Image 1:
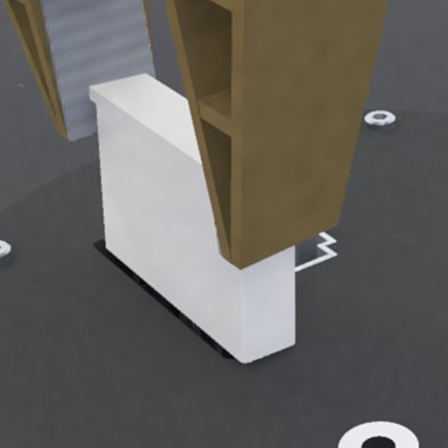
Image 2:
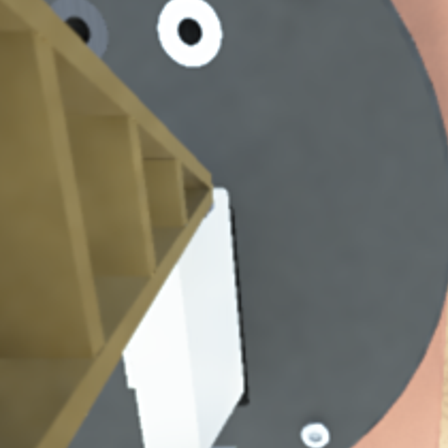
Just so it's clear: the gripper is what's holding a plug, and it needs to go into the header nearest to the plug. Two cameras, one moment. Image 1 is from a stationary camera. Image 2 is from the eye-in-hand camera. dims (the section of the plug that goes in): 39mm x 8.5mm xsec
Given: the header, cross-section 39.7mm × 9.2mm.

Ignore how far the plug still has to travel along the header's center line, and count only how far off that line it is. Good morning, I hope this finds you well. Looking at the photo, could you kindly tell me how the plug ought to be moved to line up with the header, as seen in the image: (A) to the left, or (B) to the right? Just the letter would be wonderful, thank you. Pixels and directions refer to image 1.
A

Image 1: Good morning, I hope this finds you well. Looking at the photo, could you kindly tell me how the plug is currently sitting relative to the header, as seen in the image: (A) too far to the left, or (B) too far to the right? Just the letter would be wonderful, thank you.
B

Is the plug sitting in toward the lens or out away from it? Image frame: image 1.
in

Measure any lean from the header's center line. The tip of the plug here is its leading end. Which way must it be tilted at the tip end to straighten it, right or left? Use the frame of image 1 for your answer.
right

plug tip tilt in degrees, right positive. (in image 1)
-2
